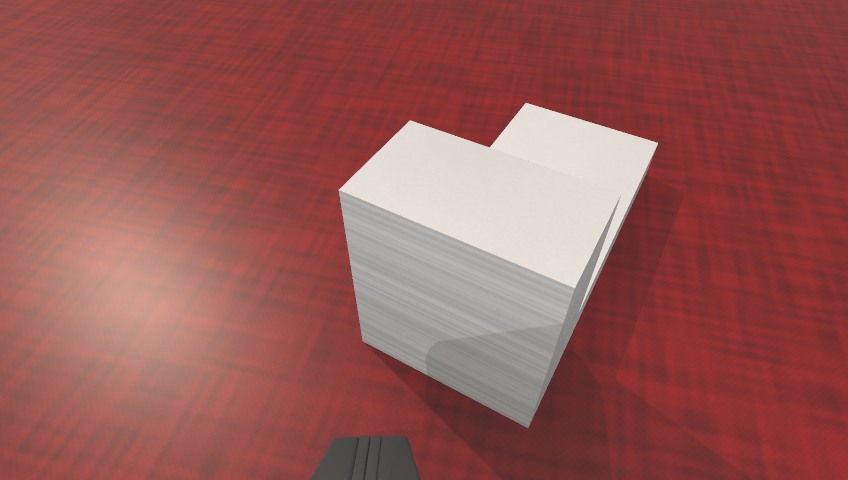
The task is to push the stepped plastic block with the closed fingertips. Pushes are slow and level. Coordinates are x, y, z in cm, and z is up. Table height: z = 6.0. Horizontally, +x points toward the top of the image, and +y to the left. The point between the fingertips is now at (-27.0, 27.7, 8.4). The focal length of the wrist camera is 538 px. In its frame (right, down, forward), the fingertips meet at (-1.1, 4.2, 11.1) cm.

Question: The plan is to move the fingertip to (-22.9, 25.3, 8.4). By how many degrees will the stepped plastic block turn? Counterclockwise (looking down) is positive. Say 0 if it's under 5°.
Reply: 0
